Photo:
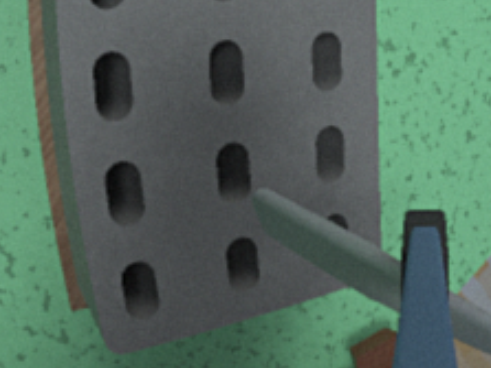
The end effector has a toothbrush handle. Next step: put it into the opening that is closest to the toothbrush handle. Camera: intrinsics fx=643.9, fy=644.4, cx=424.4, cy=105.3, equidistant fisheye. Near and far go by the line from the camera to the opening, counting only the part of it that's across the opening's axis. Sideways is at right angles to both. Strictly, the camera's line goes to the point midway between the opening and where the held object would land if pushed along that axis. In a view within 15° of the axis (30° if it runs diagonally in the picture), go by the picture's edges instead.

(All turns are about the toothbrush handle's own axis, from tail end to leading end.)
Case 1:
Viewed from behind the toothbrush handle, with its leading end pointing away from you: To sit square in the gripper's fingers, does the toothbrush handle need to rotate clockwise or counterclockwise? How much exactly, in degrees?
clockwise, 16°
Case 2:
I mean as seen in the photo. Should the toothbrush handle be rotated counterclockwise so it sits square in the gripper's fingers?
no
